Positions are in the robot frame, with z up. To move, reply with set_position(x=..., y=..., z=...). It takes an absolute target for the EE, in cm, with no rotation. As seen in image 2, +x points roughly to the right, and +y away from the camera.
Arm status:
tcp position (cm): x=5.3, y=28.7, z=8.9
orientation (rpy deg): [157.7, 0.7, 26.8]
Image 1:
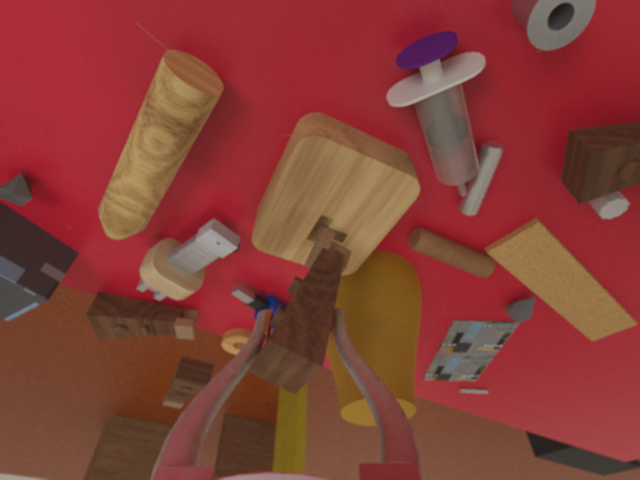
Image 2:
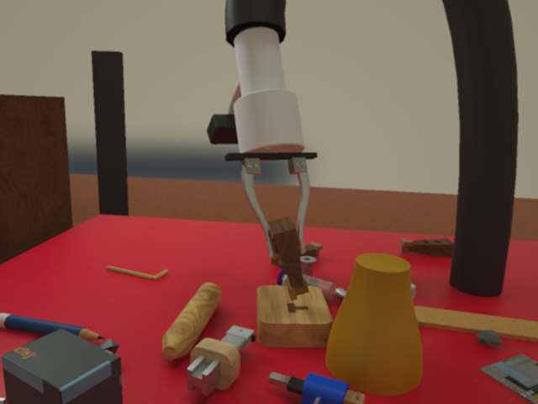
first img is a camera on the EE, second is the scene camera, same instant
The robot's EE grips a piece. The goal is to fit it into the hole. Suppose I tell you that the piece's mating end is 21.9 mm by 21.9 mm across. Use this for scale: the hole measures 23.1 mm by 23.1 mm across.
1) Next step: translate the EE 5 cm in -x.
set_position(x=0.3, y=28.7, z=8.9)
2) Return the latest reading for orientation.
[157.7, 0.7, 26.8]
